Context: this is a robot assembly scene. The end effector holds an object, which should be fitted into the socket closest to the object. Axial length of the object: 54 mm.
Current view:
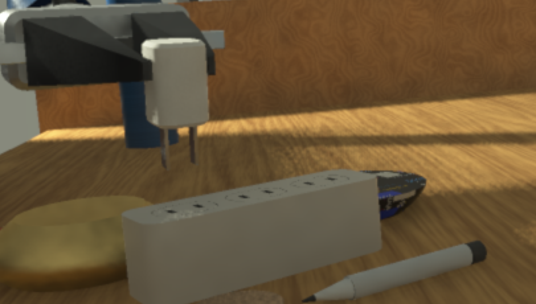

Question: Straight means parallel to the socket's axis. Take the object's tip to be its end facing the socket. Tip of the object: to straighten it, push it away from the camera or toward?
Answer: Toward

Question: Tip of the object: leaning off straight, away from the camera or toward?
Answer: Away

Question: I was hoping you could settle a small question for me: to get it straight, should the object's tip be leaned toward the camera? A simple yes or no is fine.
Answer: Yes

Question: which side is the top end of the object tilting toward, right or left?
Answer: right

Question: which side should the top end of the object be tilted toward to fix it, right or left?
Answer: left

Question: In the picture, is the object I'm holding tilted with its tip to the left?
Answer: Yes
